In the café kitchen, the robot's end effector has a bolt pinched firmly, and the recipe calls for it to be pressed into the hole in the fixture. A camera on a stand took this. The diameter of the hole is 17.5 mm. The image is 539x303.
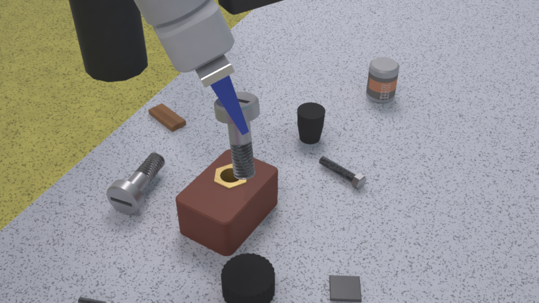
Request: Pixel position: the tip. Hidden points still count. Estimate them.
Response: (244, 174)
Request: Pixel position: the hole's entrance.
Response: (230, 175)
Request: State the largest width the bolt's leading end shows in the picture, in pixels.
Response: 20 px
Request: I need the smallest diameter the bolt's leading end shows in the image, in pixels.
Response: 10 px
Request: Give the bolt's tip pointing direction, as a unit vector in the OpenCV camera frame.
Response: [0.08, 0.87, 0.48]
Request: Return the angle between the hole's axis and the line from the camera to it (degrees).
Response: 48°
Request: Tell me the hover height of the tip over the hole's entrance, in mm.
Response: 37.1 mm
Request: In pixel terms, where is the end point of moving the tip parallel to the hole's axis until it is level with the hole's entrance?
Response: (245, 210)
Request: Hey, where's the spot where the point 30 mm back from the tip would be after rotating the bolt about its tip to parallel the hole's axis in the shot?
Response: (243, 142)
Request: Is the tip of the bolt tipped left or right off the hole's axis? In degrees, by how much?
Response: Right, 4°
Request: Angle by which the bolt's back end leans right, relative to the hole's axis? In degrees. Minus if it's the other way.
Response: -4
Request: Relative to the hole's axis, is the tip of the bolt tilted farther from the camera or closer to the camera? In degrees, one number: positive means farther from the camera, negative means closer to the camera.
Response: -12
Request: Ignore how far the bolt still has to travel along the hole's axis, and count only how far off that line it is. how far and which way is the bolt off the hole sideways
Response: 10.3 mm right
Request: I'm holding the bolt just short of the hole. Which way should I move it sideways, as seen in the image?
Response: Left.
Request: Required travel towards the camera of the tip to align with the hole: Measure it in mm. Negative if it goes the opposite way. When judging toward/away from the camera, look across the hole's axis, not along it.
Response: -40.4
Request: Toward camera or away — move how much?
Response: 40.4 mm away from the camera.
